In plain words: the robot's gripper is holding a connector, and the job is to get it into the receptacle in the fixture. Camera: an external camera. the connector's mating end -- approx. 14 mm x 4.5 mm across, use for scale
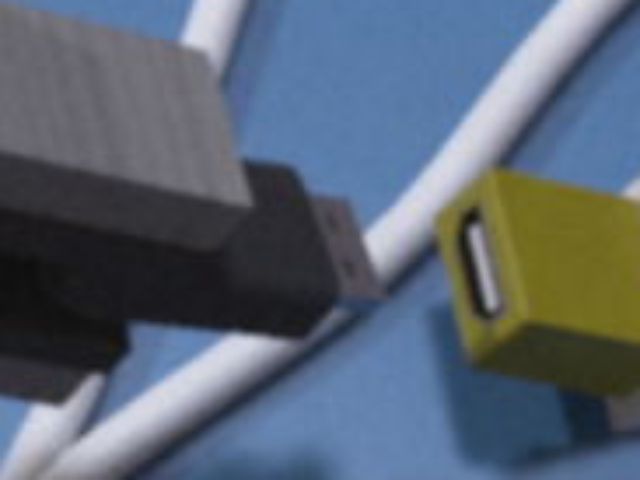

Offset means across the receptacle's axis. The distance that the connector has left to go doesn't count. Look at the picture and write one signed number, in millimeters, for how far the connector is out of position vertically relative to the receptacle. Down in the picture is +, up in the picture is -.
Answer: +2.2 mm
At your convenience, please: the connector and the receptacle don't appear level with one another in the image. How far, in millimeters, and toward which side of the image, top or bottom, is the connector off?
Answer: Toward the bottom, 2.2 mm
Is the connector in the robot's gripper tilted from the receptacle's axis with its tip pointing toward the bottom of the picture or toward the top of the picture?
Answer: Up
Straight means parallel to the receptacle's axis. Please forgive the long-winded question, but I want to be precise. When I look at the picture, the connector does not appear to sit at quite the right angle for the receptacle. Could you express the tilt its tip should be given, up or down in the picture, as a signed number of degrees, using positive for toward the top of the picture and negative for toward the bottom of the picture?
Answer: -3°
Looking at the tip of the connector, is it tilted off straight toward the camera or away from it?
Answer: Away
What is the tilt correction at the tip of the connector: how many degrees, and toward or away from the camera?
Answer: 4° toward the camera
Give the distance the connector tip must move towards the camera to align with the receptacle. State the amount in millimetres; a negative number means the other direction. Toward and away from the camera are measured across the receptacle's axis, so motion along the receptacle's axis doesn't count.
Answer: -8.7
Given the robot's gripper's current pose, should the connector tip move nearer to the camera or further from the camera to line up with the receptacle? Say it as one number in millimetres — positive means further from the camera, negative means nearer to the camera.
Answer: 8.7
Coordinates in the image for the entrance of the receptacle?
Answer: (477, 266)
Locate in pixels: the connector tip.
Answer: (358, 261)
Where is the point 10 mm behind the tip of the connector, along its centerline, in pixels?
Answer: (288, 252)
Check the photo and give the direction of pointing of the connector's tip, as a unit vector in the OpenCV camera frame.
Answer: [0.83, 0.14, 0.53]
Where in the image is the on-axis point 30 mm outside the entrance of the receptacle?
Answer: (268, 222)
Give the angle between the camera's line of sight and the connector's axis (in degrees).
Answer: 51
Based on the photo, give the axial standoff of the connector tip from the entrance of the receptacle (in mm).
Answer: 22.9
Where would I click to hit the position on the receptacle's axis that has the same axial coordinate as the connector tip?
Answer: (318, 233)
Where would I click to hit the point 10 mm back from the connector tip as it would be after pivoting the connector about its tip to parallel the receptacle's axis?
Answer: (286, 246)
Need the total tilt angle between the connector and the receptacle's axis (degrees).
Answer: 5
